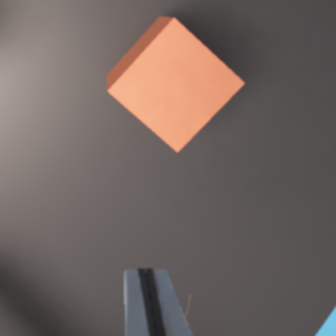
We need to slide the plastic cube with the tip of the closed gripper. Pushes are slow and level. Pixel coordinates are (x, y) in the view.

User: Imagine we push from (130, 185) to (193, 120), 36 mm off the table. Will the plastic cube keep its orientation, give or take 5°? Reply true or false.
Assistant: false
